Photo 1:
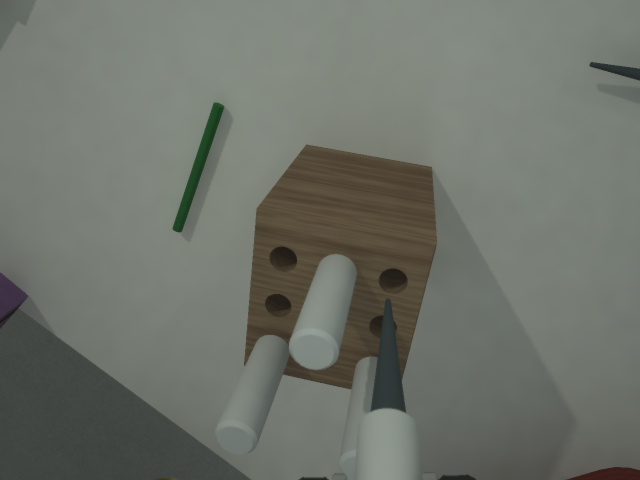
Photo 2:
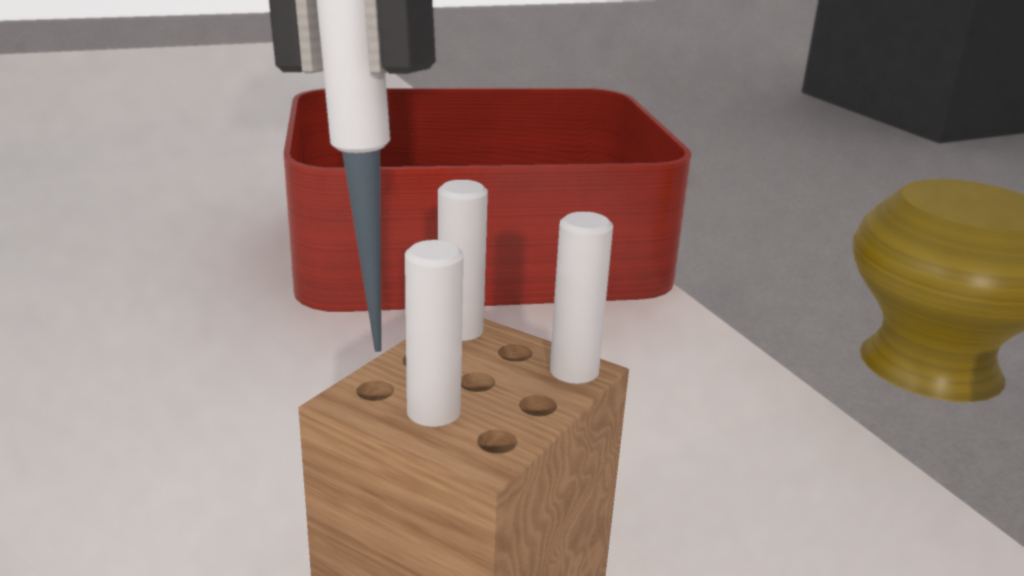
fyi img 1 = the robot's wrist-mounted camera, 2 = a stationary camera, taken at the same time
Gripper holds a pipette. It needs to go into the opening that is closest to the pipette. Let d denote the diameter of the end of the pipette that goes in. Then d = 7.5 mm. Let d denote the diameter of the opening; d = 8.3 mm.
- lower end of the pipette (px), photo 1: (388, 300)
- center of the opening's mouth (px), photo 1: (393, 281)
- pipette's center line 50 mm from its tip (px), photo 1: (388, 446)
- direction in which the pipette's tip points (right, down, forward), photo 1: [0.10, -0.42, 0.90]
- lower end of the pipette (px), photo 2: (378, 350)
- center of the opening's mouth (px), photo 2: (375, 390)
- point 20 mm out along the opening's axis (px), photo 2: (372, 310)
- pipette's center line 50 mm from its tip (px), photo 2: (358, 123)
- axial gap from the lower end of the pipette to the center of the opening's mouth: 10 mm
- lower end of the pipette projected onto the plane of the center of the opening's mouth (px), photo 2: (379, 390)
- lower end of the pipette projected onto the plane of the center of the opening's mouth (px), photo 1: (390, 281)
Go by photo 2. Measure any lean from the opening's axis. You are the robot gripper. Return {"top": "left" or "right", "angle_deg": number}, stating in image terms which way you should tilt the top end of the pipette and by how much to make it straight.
{"top": "right", "angle_deg": 3}
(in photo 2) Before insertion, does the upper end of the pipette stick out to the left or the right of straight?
left
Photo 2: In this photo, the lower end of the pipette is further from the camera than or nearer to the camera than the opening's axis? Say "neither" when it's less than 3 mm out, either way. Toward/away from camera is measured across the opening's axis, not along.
neither
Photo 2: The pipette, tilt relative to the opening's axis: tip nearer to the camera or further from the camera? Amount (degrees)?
nearer, 2°
